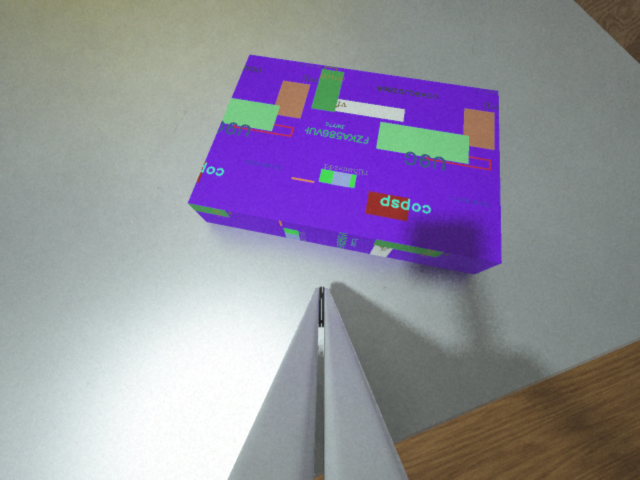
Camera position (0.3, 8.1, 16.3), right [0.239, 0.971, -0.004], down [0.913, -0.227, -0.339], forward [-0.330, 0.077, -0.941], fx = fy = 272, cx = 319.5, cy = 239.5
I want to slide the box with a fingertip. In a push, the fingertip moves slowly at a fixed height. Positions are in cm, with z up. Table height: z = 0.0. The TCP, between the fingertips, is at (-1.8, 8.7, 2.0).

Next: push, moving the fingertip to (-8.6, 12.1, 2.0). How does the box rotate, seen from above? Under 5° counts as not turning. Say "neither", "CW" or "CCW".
neither
